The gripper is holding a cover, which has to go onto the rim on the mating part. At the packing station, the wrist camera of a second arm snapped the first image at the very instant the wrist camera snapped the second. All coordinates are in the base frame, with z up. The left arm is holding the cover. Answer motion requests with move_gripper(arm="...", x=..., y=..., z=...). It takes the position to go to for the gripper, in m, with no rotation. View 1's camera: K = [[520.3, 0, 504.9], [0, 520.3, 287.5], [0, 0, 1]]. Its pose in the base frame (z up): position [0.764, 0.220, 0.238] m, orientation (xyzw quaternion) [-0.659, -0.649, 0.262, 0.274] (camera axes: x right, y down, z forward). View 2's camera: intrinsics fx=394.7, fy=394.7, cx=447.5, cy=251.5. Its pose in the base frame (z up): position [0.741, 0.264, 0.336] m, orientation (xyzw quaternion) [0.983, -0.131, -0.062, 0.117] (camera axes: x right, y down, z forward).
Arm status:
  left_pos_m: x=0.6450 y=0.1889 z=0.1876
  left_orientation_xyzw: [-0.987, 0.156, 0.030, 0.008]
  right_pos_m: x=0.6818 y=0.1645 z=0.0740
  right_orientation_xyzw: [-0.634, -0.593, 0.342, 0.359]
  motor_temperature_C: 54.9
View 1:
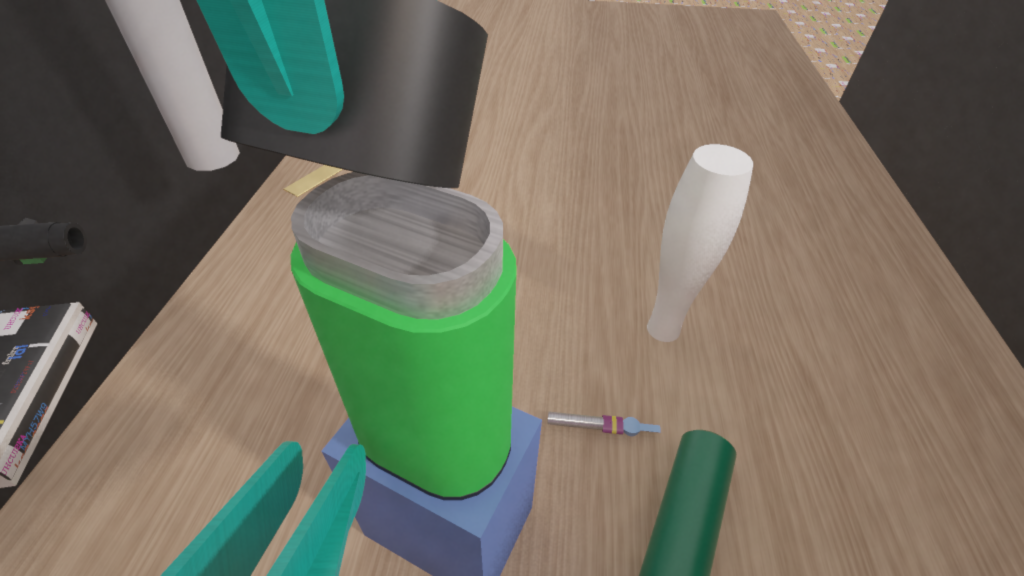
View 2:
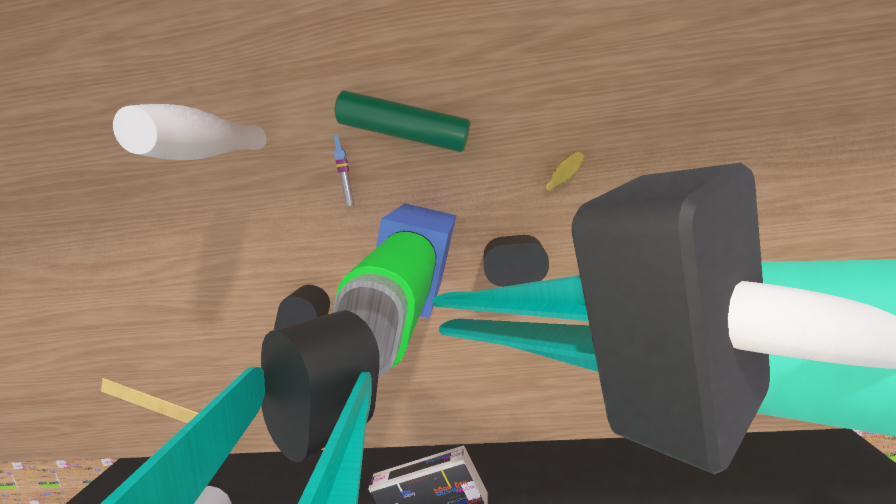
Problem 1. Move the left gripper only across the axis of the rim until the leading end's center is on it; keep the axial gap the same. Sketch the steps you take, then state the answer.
Now at x=0.6450 y=0.1889 z=0.1876
Move by x=0.0076 y=0.0120 z=0.0000
x: 0.6450 + 0.0076 = 0.6526
y: 0.1889 + 0.0120 = 0.2009
z: 0.1876 + 0.0000 = 0.1876
So: move_gripper(arm="left", x=0.6526, y=0.2009, z=0.1876)
